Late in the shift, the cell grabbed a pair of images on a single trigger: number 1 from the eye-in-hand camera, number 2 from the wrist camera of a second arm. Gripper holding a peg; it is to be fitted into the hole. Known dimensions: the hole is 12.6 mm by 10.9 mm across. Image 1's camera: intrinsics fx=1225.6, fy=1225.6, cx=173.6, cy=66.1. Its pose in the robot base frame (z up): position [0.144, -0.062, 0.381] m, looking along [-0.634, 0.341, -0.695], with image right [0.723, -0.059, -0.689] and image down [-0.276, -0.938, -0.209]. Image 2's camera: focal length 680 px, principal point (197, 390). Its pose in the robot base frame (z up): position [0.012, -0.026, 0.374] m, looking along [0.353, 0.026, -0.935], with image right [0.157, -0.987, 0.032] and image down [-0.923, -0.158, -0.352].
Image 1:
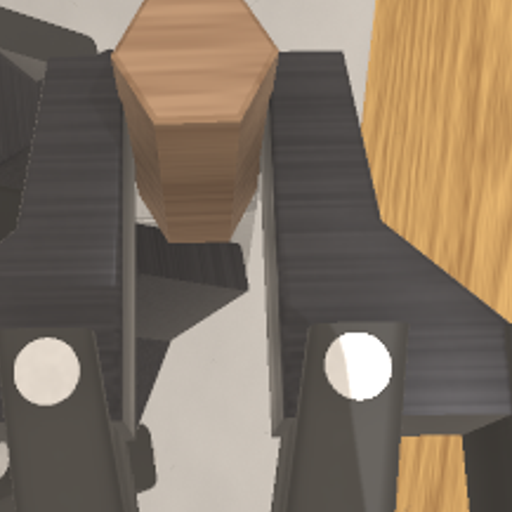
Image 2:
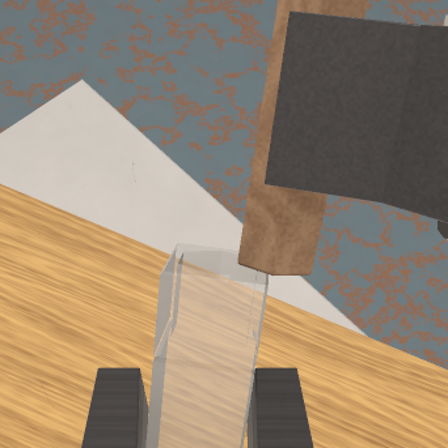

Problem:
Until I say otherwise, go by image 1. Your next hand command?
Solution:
Shift the peg 1.6 mm left and 7.7 mm away from the camera. Then guide it straight in.
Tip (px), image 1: (197, 193)
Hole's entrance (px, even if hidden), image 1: (178, 121)
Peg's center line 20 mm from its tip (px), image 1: (196, 134)
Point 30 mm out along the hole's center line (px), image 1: (170, 1)
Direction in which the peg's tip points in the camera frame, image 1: [0.02, 0.35, 0.94]
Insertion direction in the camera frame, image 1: [0.02, 0.36, 0.93]
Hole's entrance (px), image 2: (219, 262)
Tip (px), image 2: (274, 264)
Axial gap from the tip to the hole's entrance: 0.2 mm
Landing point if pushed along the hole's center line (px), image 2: (274, 266)
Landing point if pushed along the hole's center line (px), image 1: (197, 193)
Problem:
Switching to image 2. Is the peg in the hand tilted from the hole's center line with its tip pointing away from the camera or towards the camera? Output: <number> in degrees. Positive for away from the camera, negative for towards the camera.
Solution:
0
